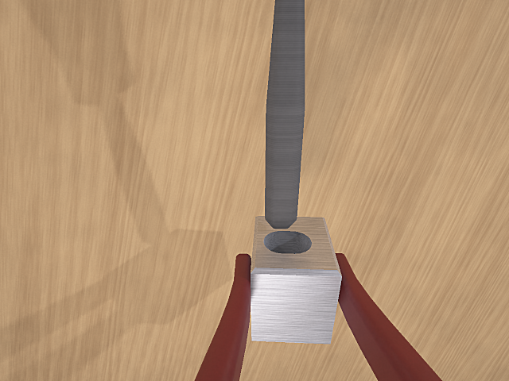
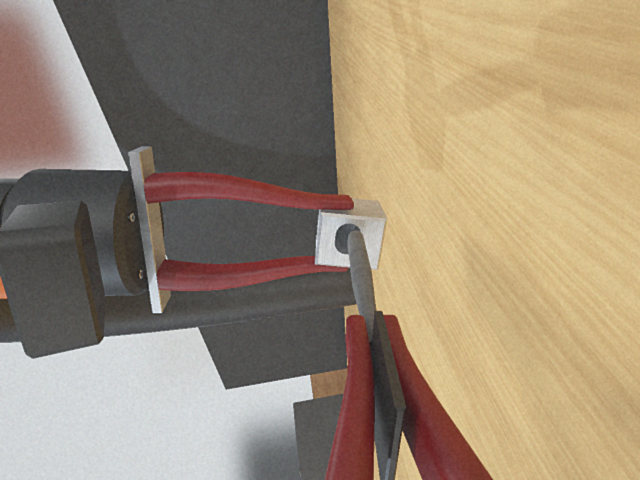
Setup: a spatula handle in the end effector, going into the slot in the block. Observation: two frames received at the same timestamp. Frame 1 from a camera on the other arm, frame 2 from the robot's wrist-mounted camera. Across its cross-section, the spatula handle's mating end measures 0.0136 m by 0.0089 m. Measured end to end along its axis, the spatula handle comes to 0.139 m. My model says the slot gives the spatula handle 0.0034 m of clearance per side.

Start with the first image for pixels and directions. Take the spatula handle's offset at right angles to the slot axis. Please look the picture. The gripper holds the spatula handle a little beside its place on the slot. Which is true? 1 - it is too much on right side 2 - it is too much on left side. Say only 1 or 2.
2

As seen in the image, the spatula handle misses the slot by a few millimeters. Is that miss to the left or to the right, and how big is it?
To the left, 3 mm

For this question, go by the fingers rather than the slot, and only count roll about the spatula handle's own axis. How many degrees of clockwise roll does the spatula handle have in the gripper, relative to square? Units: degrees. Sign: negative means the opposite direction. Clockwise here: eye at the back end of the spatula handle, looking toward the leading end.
3

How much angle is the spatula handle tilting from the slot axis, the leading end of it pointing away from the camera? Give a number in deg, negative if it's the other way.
1

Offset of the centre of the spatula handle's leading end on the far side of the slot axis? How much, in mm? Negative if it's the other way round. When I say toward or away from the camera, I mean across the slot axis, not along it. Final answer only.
3

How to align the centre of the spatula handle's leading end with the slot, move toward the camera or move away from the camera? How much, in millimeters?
3 mm toward

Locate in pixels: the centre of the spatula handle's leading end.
(280, 225)

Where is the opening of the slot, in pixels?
(287, 241)

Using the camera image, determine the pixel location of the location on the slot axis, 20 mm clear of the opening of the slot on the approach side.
(289, 200)

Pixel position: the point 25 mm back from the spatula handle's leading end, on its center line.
(282, 171)

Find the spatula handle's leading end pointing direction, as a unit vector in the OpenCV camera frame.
[0.01, 0.88, 0.47]

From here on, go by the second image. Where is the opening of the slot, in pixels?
(347, 239)

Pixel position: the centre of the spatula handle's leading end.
(354, 238)

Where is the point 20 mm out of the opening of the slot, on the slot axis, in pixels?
(350, 252)

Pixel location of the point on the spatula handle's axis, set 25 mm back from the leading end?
(358, 256)

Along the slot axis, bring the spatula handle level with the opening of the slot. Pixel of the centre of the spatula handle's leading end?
(354, 235)

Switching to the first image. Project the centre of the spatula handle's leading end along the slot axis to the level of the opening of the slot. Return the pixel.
(280, 236)
